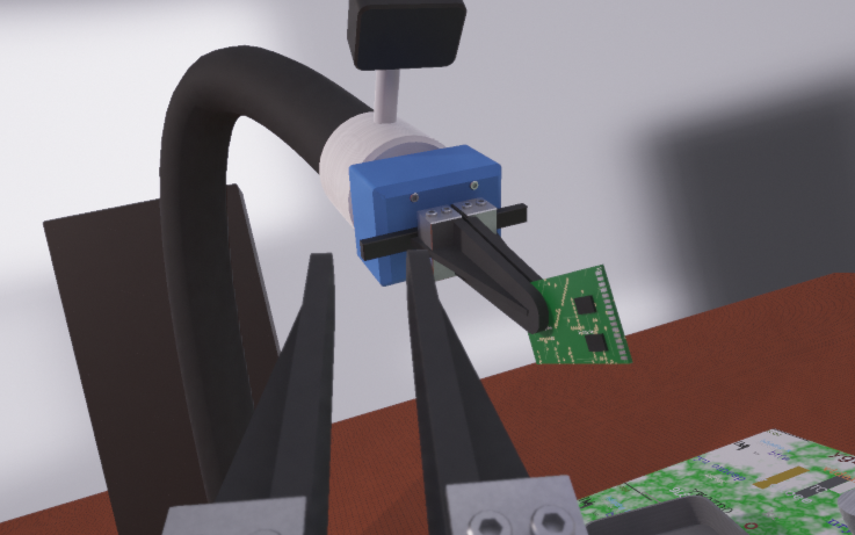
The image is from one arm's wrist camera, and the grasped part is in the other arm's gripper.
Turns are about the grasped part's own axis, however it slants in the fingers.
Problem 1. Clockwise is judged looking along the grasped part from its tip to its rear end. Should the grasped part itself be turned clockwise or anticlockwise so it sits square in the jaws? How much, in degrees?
0°
